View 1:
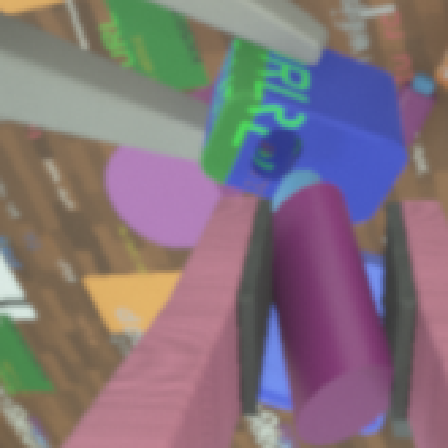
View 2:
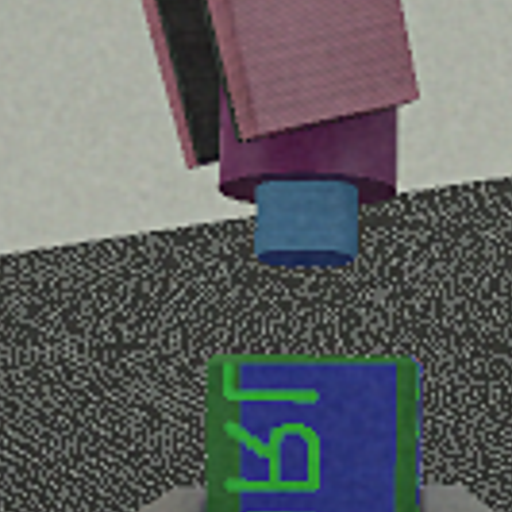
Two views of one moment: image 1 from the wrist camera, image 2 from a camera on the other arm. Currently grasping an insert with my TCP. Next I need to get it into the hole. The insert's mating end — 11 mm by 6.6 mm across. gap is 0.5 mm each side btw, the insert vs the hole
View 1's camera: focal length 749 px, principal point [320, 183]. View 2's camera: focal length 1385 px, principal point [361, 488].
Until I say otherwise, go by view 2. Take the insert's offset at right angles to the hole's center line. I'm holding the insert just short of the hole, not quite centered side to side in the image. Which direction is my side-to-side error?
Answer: Leftward.

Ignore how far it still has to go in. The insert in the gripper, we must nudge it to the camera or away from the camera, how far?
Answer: To the camera, 3.4 mm.

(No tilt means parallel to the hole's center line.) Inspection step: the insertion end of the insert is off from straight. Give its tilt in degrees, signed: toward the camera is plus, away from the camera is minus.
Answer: 11.8°

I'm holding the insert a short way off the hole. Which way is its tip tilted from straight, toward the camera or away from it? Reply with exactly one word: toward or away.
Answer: toward
